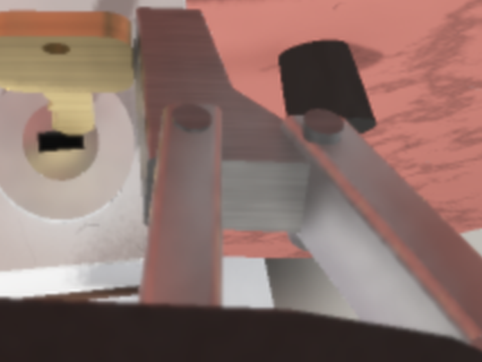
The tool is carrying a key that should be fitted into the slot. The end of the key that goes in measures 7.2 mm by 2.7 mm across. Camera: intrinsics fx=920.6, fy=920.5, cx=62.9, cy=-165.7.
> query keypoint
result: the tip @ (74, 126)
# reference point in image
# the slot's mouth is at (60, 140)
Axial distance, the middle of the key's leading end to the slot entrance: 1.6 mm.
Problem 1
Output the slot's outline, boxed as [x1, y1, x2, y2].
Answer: [37, 128, 84, 152]
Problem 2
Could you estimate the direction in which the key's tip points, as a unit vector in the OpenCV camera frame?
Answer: [0.07, 0.59, 0.81]
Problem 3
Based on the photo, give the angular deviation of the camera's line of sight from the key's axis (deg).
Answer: 18.8 deg
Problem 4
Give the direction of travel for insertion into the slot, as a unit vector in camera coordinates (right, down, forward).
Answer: [-0.08, 0.55, 0.83]
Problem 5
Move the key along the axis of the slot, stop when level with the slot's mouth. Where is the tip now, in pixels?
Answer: (73, 129)
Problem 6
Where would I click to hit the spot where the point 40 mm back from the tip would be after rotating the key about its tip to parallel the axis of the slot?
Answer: (100, 43)
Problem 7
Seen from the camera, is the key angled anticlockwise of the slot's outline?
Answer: No
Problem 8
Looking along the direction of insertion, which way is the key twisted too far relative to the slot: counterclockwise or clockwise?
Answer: clockwise
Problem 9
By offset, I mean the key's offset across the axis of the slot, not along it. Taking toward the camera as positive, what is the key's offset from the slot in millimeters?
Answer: -2.5 mm
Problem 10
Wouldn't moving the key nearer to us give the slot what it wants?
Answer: Yes
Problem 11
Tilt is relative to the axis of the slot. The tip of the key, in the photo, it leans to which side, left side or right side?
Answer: right
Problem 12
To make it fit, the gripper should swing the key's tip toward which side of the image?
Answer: Left
